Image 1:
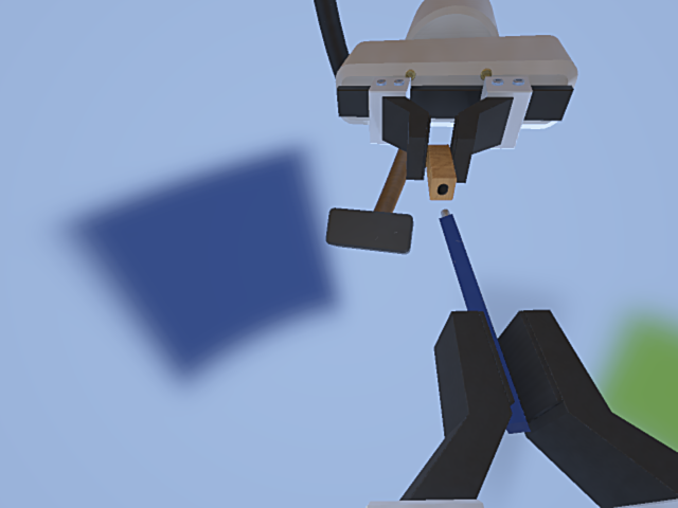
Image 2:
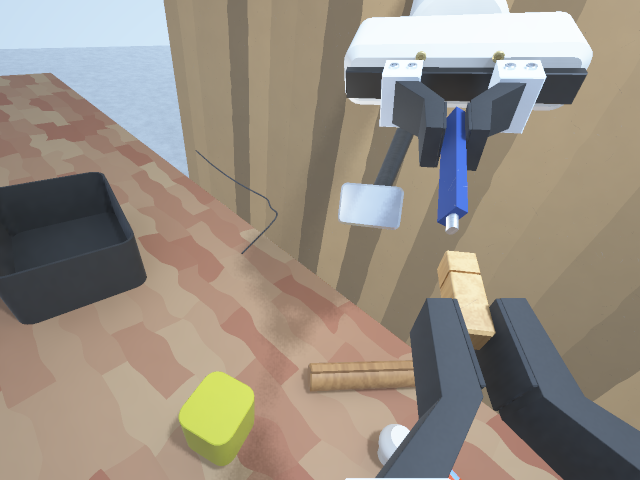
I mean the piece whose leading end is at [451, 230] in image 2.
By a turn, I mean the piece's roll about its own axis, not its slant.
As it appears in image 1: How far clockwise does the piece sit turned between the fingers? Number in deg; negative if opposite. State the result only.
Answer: -28
